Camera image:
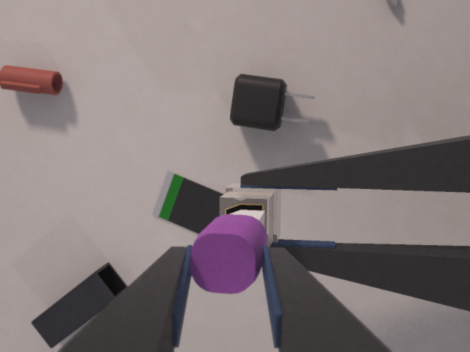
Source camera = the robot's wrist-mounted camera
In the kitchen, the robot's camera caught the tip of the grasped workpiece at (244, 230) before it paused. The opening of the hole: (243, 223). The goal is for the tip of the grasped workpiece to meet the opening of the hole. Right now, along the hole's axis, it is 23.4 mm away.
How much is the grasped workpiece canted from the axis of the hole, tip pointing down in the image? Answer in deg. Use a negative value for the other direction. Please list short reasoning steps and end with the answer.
Tip at (244, 230)
30 mm back along its center line: (230, 251)
If it were straight, that would be at (228, 251)
The difference has a component of 0.2 px down in the image
At about 3.29 px/mm, that's 0.2 / 3.29 = 0.1 mm
Its back end leans asin(0.1 / 30) = 0° that way
Final answer: 0

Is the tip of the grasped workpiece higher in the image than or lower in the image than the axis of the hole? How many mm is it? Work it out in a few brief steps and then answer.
Tip at (244, 230), hole at (243, 223)
Gap along the axis ≈ 23.4 mm
Pushed straight in, it lands at (254, 218)
Its miss has a component of 5.2 px up in the image
Scale that way ≈ 2.46 px/mm
Offset = 5.2 / 2.46 = 2.1 mm
Final answer: Higher, 2.1 mm

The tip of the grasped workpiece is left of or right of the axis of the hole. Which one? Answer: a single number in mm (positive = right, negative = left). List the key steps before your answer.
Tip at (244, 230), hole at (243, 223)
Gap along the axis ≈ 23.4 mm
Pushed straight in, it lands at (254, 218)
Its miss has a component of 10.1 px right
Scale that way ≈ 2.47 px/mm
Offset = 10.1 / 2.47 = 4.1 mm
Final answer: 4.1

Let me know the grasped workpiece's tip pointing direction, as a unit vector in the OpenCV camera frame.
[0.16, -0.10, 0.98]

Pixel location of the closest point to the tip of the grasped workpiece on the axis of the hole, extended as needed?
(233, 236)

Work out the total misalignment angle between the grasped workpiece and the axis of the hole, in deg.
1°
